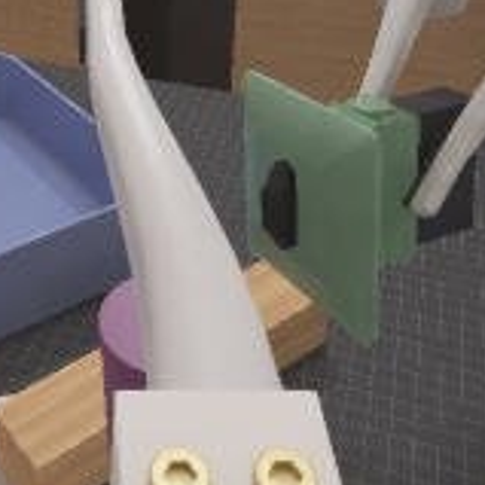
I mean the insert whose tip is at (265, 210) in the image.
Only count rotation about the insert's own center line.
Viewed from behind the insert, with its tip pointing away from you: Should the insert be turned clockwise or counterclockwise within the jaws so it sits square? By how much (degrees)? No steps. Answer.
7° counterclockwise

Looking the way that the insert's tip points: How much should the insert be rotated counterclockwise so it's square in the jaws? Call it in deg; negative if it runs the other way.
7

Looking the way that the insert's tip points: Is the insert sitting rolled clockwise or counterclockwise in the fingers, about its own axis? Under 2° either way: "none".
clockwise
